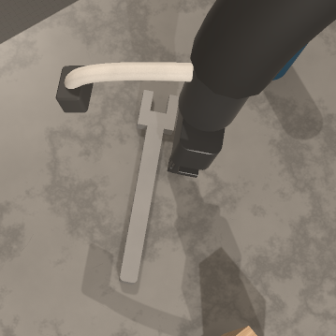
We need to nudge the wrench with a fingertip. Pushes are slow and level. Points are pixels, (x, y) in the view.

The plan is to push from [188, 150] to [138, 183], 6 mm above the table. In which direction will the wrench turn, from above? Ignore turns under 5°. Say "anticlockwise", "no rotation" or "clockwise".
no rotation

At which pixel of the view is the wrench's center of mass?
[146, 177]

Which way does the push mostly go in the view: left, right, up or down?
left
